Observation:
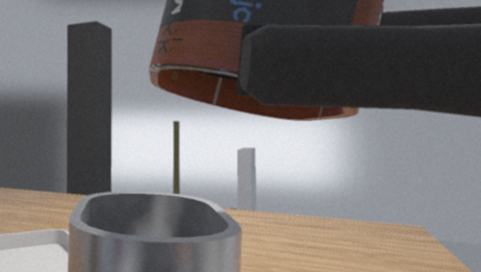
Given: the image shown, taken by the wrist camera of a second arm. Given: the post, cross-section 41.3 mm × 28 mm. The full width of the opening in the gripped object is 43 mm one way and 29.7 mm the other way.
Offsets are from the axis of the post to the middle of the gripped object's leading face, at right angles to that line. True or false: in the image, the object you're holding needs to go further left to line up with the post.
True
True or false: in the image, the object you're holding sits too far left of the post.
False
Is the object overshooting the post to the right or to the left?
right
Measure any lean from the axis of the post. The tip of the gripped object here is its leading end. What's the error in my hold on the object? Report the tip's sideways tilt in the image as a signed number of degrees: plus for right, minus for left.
-13°
